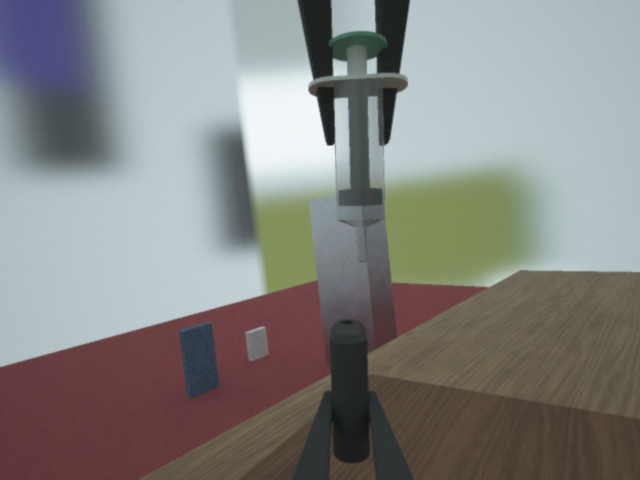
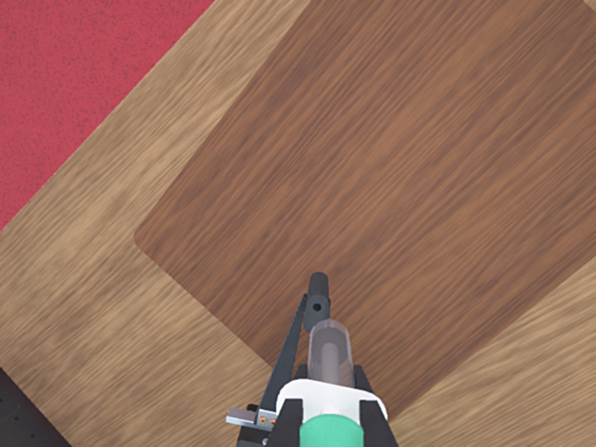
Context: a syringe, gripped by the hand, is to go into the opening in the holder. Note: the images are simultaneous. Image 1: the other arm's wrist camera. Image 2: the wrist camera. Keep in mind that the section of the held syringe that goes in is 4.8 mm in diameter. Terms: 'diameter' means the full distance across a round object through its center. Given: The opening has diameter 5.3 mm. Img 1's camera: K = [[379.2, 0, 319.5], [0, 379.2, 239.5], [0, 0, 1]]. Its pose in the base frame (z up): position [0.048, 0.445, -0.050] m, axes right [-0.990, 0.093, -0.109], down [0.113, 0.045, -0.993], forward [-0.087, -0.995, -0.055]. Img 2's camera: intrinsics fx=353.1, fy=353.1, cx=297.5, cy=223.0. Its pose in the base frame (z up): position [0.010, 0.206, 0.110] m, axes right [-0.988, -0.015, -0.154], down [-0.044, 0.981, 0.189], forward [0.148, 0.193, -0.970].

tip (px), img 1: [362, 261]
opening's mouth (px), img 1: [347, 322]
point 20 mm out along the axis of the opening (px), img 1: [346, 272]
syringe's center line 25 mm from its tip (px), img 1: [360, 199]
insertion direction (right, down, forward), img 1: [0.03, 1.00, 0.05]
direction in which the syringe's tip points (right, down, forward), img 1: [0.03, 1.00, 0.05]
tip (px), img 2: [329, 321]
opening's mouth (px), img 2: [317, 307]
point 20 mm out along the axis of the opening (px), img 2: [316, 322]
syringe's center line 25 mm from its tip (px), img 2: [329, 346]
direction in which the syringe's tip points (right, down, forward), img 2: [0.08, -0.20, 0.98]
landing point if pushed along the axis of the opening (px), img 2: [328, 303]
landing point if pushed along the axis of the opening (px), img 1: [363, 319]

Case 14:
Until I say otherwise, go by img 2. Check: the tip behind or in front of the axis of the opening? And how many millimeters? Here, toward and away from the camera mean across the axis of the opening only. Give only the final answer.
3 mm in front
